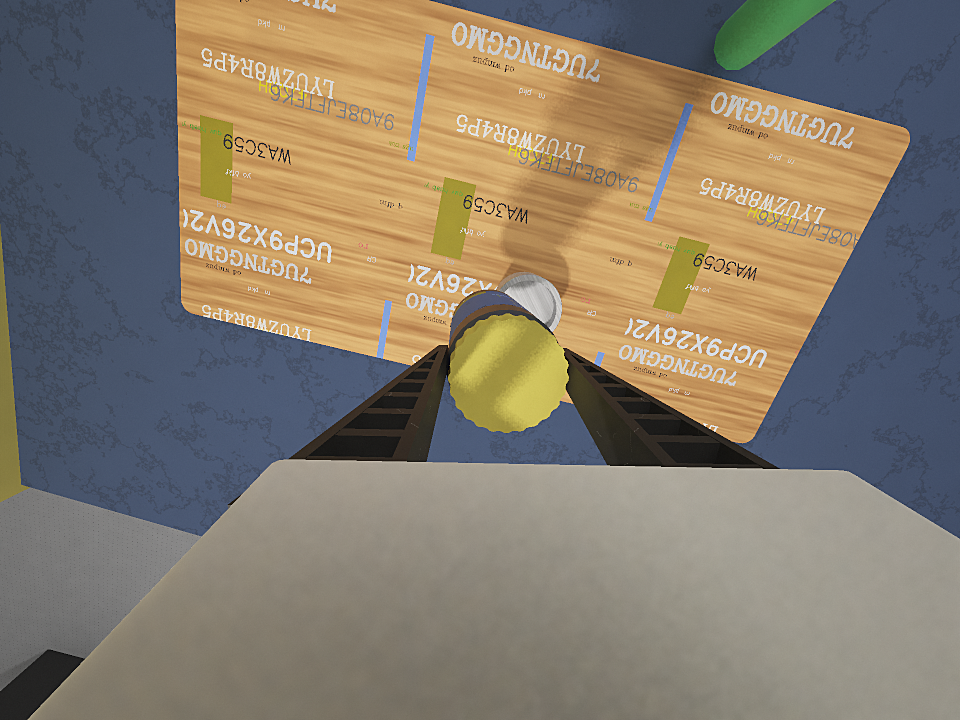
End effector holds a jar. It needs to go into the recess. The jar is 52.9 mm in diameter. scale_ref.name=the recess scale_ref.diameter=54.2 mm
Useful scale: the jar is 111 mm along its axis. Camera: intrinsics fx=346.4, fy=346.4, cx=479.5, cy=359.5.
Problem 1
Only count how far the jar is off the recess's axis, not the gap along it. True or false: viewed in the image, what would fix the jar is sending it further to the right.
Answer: True
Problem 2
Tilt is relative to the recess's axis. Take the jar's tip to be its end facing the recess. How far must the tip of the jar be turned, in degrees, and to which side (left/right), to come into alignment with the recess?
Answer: 6 degrees, right
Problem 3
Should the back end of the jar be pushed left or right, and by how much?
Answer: Left, 6°
